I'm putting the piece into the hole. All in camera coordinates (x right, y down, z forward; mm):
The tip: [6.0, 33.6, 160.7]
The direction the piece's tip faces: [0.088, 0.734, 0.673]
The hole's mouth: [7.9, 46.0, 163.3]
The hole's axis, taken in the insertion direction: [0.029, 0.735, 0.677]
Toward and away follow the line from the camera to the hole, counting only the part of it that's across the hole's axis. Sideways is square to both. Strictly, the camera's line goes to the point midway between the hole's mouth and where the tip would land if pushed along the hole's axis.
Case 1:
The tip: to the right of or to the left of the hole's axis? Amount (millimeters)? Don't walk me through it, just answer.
left, 1.8 mm
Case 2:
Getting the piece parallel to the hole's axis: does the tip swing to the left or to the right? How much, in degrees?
left, 3°
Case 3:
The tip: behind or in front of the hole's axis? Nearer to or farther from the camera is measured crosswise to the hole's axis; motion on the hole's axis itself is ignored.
behind
